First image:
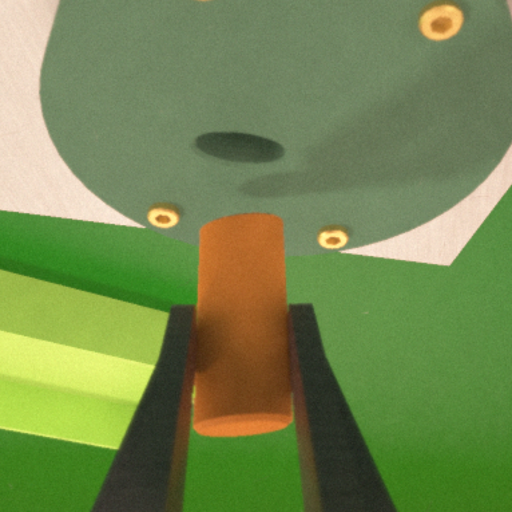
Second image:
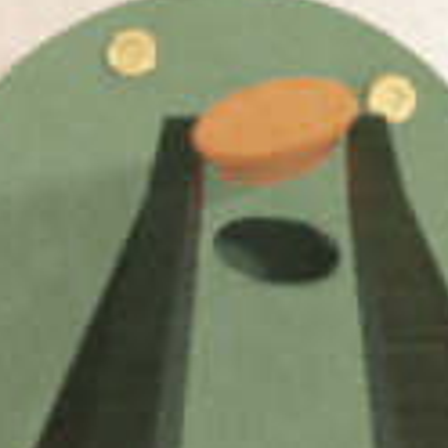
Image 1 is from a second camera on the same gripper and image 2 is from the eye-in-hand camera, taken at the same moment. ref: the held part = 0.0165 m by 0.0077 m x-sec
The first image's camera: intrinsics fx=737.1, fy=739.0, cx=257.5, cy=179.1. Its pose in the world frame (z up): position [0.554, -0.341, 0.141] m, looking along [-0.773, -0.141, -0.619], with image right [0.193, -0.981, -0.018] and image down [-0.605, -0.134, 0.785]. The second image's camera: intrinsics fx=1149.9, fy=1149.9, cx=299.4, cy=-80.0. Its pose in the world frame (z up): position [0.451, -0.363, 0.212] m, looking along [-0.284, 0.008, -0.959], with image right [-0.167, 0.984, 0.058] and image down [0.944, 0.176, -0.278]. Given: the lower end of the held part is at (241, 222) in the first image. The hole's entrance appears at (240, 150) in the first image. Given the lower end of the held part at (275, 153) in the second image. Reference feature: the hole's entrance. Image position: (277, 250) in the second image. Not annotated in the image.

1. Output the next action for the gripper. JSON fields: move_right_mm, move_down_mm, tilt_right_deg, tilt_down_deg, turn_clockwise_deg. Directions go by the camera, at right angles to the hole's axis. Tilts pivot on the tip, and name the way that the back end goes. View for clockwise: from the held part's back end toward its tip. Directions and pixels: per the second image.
{"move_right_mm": 0.6, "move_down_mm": 12.2, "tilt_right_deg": 2, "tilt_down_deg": 0, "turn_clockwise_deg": 24}
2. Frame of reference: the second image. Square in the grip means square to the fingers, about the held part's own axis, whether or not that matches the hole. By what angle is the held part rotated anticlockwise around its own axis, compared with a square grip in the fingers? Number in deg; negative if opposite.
13
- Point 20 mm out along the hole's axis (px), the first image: (236, 239)
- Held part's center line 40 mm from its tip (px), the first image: (242, 426)
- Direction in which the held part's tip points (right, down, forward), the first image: [-0.02, -0.78, 0.62]
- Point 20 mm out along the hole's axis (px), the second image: (283, 249)
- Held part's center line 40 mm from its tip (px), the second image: (275, 120)
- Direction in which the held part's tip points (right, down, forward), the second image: [-0.02, 0.28, 0.96]
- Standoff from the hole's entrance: 8.0 mm
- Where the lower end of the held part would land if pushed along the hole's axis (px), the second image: (273, 158)
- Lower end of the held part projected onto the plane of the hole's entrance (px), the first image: (242, 190)
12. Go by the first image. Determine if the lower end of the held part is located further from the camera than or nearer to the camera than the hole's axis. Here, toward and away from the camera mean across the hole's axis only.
Further
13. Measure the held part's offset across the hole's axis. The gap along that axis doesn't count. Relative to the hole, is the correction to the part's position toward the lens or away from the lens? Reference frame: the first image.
Toward the lens
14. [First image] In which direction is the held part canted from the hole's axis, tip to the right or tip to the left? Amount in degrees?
Left, 2°
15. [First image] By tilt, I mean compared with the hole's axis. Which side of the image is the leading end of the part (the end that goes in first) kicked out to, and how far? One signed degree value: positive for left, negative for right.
2°
